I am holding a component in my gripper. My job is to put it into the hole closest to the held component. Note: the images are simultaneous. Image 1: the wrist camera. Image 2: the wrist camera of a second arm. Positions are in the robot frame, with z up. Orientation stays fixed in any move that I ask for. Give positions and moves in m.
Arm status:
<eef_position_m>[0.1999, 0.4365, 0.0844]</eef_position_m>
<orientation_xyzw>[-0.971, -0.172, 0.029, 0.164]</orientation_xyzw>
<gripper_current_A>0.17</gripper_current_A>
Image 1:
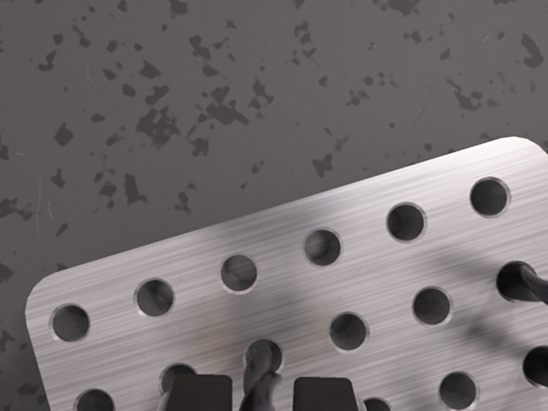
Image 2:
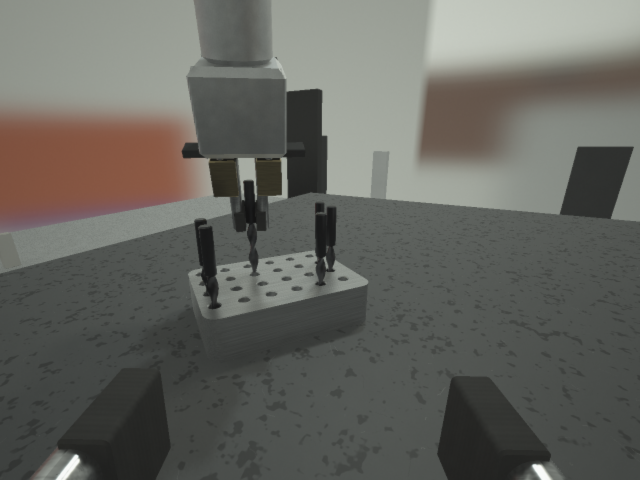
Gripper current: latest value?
0.17 A

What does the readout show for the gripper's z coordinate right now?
0.0844 m

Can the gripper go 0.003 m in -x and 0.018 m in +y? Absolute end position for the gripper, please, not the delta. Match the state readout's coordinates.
[0.1969, 0.4545, 0.0844]
